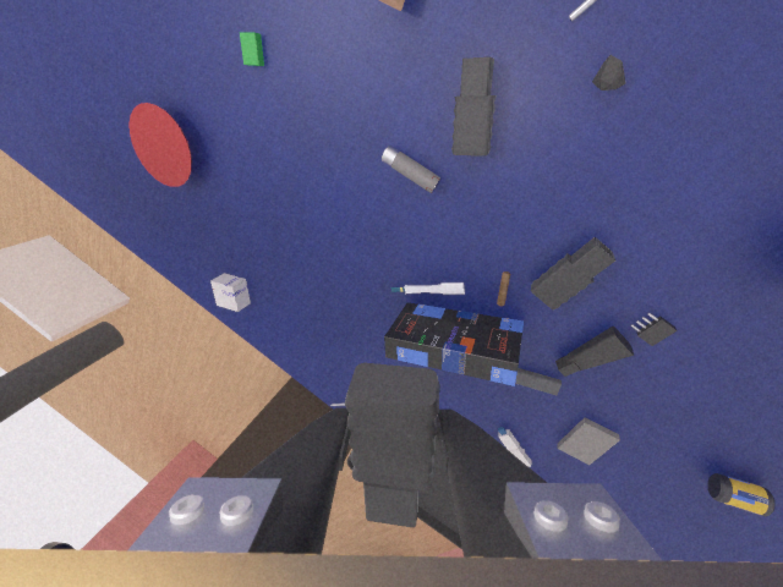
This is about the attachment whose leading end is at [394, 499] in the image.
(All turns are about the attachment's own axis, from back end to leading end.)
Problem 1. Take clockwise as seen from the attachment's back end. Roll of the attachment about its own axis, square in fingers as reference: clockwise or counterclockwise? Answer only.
Clockwise
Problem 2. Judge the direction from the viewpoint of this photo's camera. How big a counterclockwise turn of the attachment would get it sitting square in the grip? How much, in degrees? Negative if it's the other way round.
7.4
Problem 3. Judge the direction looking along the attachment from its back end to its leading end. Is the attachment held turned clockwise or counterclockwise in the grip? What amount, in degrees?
7.4° clockwise
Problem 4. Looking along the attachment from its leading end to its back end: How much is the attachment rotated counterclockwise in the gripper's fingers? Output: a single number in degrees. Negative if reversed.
7.4
